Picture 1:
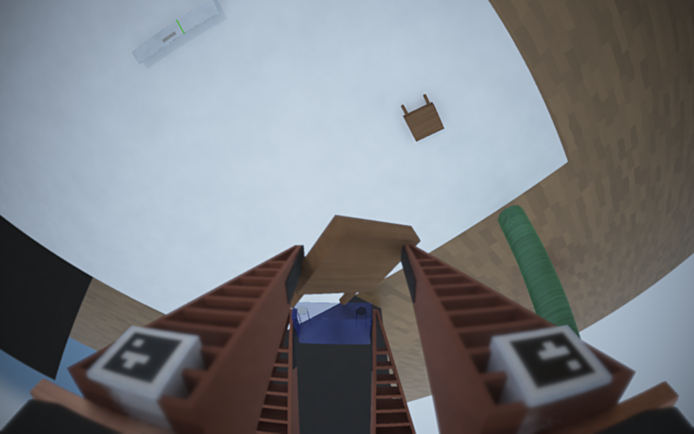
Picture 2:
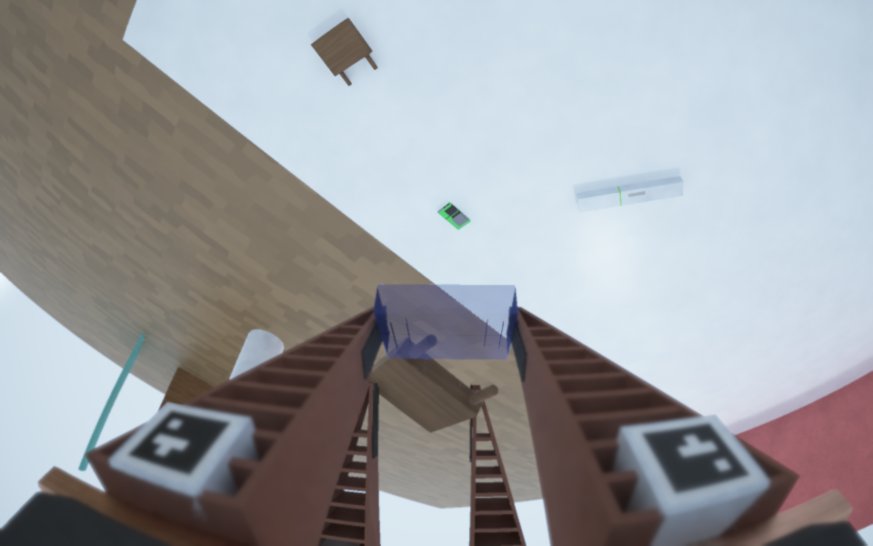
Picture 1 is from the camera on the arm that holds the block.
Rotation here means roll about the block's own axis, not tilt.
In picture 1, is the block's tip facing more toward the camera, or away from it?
Away
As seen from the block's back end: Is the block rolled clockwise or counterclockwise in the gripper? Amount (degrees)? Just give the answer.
27 degrees counterclockwise
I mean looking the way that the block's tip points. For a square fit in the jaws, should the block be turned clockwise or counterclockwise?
Clockwise
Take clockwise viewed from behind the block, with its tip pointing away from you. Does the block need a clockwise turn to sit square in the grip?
Yes
